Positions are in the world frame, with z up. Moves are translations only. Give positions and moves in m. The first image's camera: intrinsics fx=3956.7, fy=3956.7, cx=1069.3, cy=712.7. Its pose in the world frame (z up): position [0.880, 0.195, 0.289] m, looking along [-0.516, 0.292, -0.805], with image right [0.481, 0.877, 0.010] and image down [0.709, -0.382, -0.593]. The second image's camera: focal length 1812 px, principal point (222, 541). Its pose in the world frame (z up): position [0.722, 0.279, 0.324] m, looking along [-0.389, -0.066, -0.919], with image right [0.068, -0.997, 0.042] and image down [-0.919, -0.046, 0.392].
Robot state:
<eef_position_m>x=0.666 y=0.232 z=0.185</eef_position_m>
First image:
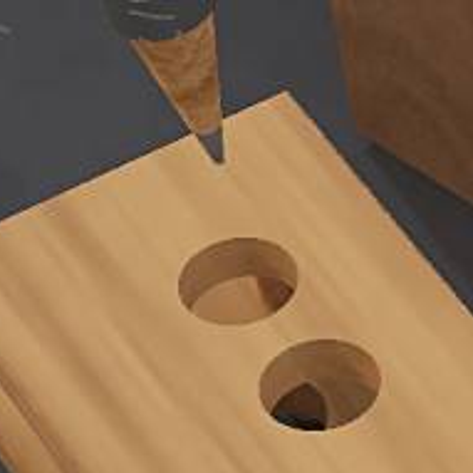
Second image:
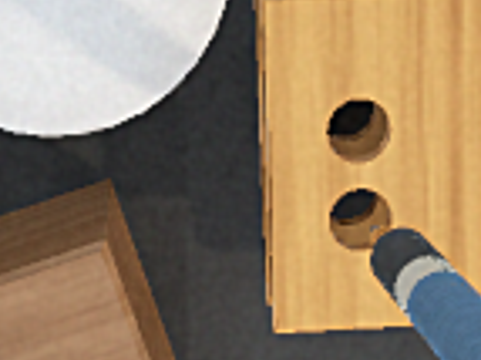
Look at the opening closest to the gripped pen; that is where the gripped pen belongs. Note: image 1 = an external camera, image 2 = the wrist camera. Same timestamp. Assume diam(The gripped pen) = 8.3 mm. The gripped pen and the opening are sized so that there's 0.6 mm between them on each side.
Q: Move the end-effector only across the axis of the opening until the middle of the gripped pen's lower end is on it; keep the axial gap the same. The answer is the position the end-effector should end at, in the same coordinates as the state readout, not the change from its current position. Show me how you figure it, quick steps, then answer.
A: Now at x=0.666 y=0.232 z=0.185
Move by x=-0.003 y=0.000 z=0.000
x: 0.666 - 0.003 = 0.663
y: 0.232 + 0.000 = 0.232
z: 0.185 + 0.000 = 0.185
Answer: x=0.663 y=0.232 z=0.185

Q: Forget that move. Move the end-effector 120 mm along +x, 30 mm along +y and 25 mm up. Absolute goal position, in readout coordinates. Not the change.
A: x=0.786 y=0.262 z=0.210
